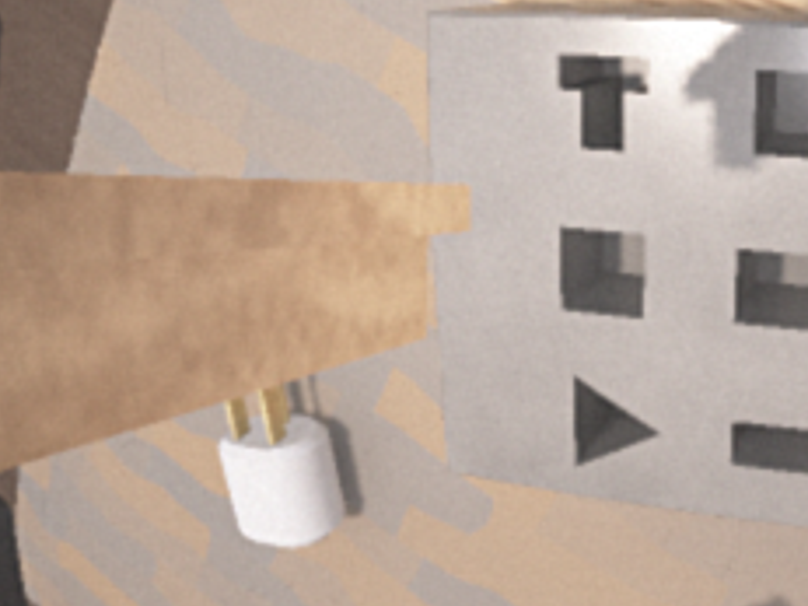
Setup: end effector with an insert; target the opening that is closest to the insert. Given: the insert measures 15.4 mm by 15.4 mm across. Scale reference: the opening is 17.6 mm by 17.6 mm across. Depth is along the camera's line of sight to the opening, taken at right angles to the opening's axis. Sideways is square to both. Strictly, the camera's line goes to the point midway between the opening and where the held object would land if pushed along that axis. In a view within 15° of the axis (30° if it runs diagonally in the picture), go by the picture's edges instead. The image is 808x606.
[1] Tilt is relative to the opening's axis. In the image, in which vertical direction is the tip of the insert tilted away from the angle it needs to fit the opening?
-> Down

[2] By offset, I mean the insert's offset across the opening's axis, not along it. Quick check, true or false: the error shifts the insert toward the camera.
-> True

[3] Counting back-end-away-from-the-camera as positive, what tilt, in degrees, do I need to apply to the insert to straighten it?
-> 9 degrees

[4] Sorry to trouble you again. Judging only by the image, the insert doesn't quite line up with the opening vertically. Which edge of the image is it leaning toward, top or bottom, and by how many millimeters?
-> Bottom, 7 mm
